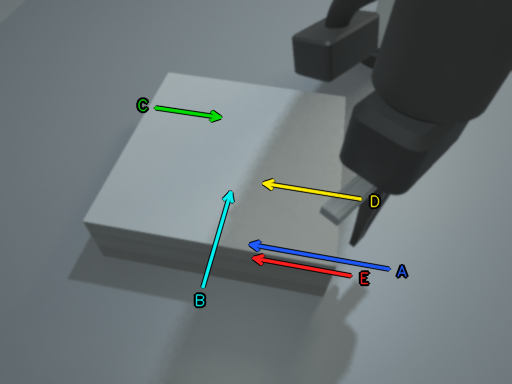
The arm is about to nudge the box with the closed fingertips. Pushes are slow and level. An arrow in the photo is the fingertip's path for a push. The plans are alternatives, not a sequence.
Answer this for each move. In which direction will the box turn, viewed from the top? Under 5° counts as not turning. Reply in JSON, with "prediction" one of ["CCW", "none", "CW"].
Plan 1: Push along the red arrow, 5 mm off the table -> {"prediction": "CW"}
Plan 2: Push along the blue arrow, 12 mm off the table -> {"prediction": "CW"}
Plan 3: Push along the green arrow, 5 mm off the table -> {"prediction": "CW"}
